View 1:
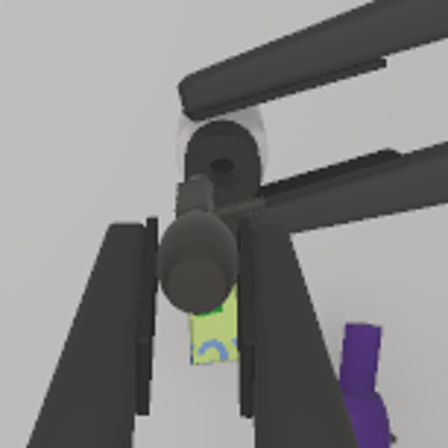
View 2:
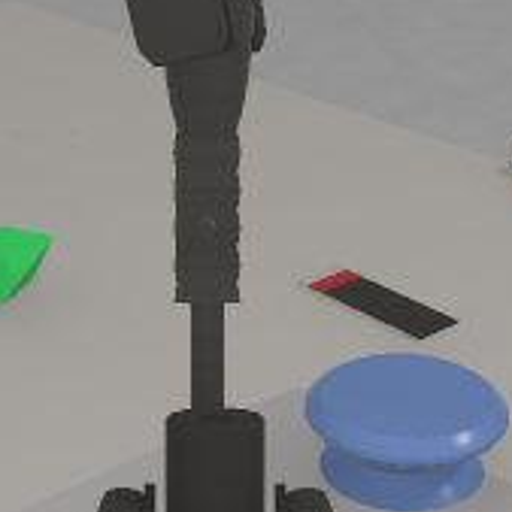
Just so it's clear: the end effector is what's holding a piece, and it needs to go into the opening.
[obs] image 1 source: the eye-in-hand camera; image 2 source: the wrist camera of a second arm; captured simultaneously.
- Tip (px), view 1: (198, 187)
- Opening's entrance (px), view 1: (223, 174)
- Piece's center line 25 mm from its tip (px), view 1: (198, 225)
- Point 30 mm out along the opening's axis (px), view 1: (225, 219)
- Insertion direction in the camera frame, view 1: [0.03, -0.28, 0.96]
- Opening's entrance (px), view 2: (215, 416)
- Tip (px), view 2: (207, 408)
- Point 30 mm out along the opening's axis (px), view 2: (215, 153)
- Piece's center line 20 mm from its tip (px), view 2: (207, 238)
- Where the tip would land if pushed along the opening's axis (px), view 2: (207, 409)
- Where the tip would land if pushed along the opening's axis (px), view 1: (198, 186)

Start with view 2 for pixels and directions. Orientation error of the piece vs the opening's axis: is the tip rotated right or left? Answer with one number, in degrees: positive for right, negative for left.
0

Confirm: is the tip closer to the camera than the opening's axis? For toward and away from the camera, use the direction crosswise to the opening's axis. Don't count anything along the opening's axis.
No

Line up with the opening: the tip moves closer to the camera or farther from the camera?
Closer

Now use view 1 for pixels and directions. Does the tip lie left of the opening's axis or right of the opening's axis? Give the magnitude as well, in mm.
4 mm left

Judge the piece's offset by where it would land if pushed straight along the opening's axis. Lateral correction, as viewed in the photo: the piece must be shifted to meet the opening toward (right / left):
Right
